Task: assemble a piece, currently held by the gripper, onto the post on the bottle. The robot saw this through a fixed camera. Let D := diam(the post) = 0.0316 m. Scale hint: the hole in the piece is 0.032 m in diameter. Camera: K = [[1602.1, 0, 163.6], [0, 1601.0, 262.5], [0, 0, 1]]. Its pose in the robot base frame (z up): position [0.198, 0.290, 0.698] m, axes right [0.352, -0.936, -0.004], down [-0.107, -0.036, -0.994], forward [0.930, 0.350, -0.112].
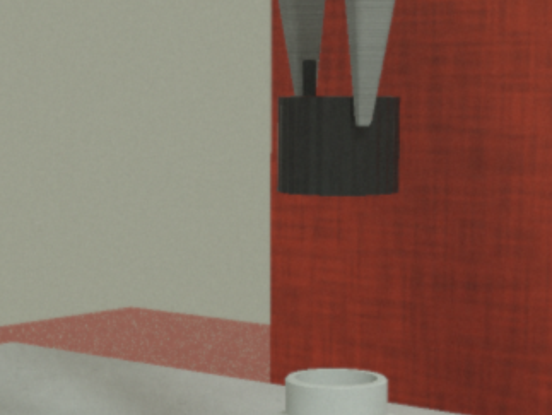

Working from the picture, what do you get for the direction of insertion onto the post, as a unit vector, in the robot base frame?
[0.00, 0.00, -1.00]
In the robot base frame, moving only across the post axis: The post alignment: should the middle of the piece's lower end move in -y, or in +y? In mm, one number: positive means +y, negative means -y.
0.0
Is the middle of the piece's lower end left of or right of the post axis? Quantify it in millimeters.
0.0 mm
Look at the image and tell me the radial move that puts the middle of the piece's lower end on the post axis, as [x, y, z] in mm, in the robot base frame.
[0.0, 0.0, 0.0]
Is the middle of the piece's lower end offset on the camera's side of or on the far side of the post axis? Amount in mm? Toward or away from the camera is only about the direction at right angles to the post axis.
Can't tell exactly from this view: somewhere between 8.0 mm to the camera's side and 5.0 mm to the far side. A closer look or another angle would help.
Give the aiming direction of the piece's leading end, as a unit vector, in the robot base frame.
[0.00, 0.00, -1.00]
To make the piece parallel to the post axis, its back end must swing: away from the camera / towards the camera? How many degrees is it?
0 deg
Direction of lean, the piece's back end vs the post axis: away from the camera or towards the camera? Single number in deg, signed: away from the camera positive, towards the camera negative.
0
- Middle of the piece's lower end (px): [337, 191]
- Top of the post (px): [336, 377]
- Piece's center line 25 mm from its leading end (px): [338, 110]
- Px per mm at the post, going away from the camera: 0.6
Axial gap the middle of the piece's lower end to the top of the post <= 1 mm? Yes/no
No
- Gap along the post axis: 58.0 mm
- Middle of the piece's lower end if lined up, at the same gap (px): [337, 191]
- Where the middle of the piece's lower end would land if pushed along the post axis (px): [336, 377]
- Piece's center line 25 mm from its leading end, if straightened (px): [338, 110]
